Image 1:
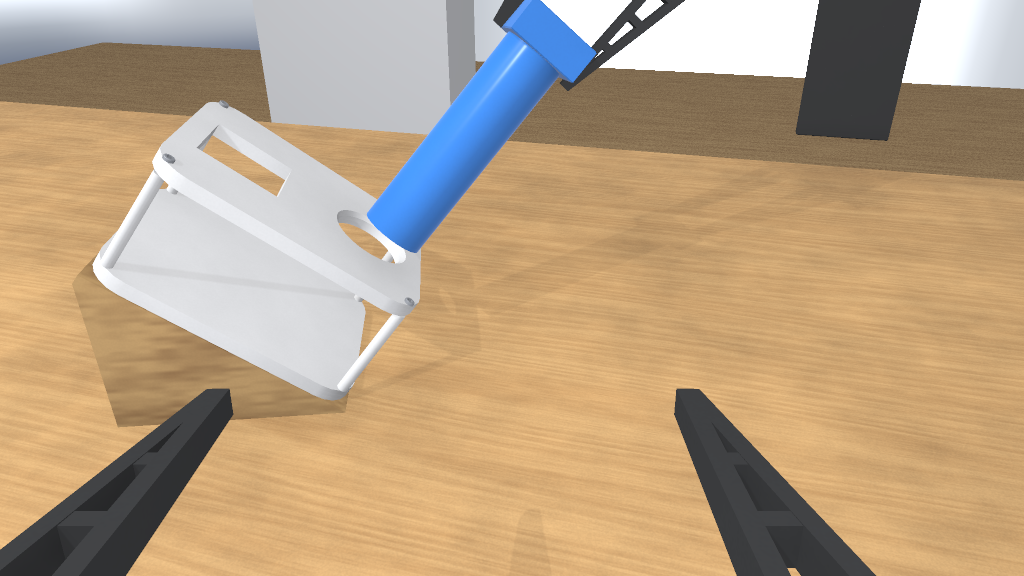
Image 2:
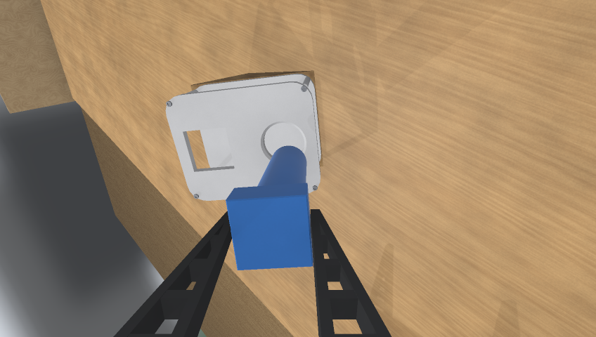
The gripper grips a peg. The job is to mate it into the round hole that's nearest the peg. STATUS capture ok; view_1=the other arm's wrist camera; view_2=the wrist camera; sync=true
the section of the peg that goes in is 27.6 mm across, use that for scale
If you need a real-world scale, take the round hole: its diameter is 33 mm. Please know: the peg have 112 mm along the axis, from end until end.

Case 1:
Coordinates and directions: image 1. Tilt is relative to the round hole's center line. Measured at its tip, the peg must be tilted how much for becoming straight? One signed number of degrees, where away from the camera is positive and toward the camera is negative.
+8°
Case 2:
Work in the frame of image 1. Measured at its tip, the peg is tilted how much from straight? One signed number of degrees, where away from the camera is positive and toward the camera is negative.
-8°
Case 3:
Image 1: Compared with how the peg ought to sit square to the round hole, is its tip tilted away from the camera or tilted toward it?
Toward it
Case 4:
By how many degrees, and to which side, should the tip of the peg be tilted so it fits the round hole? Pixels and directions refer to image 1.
2° to the right
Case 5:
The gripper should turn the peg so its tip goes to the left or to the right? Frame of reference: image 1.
So the tip goes to the right.
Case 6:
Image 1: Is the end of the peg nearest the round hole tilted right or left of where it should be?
left
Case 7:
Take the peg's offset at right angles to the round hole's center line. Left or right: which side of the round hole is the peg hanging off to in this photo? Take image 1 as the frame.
right
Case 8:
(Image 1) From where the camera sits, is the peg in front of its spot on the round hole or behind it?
in front
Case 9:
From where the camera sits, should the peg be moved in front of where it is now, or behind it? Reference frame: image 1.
behind
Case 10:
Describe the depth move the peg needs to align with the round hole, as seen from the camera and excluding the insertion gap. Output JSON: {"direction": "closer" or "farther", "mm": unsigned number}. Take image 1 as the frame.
{"direction": "farther", "mm": 11}
